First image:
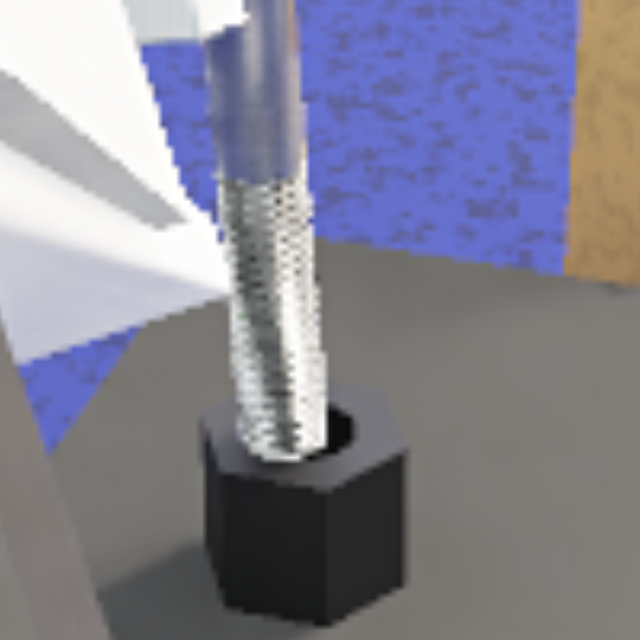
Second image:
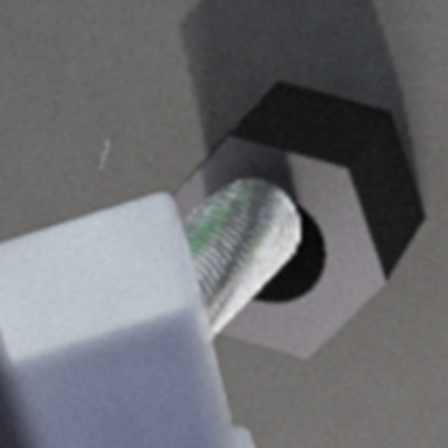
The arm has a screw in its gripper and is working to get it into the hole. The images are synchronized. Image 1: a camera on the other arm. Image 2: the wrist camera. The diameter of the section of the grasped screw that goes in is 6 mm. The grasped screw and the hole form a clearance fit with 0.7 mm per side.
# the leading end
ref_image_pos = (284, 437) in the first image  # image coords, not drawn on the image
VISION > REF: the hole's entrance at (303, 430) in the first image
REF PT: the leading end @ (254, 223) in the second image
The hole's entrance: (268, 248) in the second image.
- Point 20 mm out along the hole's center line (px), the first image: (300, 167)
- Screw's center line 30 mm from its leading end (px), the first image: (249, 36)
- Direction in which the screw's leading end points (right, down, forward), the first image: [0.06, 0.73, 0.69]
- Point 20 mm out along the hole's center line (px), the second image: (172, 375)
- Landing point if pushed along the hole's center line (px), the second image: (256, 221)
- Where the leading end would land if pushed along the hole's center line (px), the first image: (285, 441)
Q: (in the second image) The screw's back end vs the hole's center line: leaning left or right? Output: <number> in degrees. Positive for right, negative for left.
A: -1
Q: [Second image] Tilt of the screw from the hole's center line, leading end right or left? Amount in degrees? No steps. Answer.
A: Right, 1°
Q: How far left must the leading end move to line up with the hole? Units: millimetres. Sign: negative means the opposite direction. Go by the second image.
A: -0.8
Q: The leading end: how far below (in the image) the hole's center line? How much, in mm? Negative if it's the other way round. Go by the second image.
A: -1.7
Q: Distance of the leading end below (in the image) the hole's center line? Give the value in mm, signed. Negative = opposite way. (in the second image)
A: -1.7
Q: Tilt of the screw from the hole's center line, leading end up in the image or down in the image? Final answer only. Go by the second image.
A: Down
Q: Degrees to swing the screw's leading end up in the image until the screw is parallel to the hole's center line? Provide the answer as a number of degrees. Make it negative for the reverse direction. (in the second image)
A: 4
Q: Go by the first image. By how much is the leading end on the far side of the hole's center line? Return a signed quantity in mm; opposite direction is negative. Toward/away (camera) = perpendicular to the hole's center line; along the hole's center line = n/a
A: -1.4
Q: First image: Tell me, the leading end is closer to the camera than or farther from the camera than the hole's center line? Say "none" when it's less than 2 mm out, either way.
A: none
